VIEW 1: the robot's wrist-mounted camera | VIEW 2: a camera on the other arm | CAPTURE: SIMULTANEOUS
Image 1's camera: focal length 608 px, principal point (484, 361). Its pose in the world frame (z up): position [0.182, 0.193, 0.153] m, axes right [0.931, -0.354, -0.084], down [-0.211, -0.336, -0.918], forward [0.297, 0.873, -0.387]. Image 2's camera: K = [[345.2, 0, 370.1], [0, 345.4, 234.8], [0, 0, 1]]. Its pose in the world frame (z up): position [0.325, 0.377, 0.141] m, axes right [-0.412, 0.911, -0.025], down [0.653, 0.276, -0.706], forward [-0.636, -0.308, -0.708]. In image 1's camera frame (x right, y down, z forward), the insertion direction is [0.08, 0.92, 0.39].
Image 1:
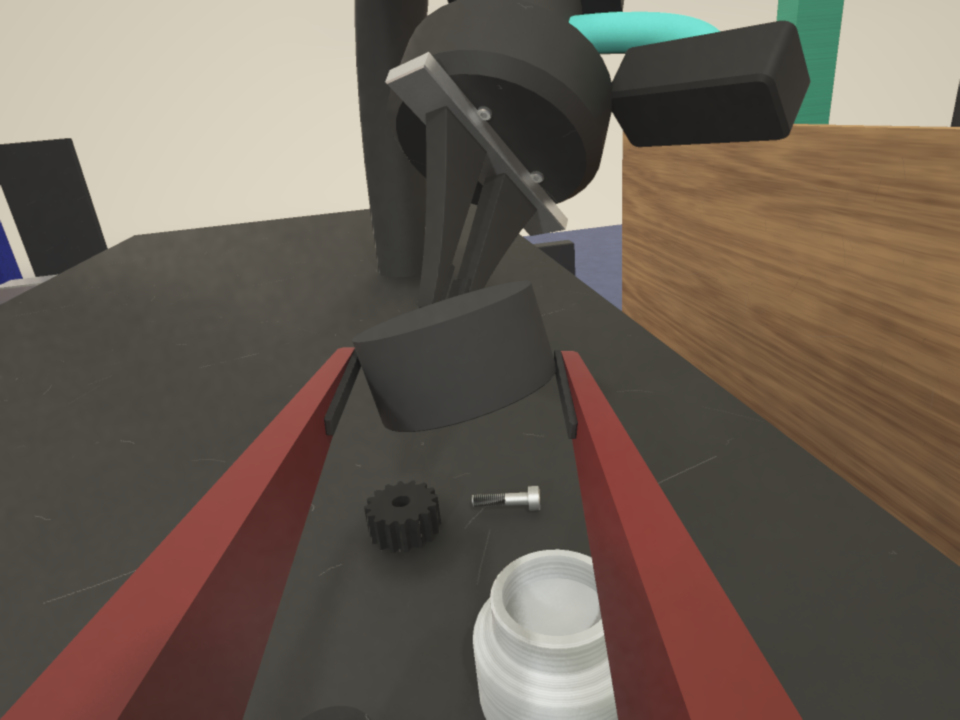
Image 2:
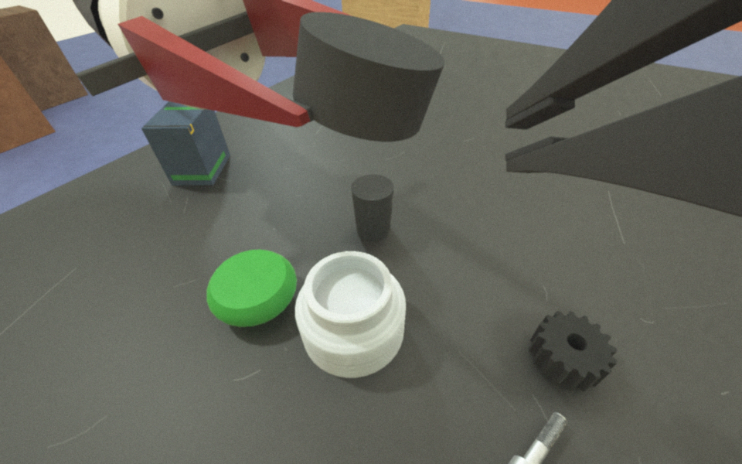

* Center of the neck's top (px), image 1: (555, 592)
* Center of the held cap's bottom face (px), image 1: (469, 393)
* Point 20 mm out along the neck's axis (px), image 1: (553, 540)
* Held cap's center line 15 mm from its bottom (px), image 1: (450, 336)
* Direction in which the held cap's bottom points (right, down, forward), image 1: [0.30, 0.93, 0.21]
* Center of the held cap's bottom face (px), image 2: (358, 107)
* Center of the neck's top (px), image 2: (348, 282)
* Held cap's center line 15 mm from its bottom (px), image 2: (369, 62)
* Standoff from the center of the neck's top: 73.7 mm
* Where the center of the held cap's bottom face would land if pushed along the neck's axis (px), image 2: (366, 250)
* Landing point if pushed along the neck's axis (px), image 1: (492, 617)
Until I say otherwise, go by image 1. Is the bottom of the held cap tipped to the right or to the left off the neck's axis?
Right
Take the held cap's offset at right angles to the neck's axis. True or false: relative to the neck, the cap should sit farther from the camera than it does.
True
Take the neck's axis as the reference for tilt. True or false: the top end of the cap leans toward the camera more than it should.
False
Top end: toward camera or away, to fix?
toward
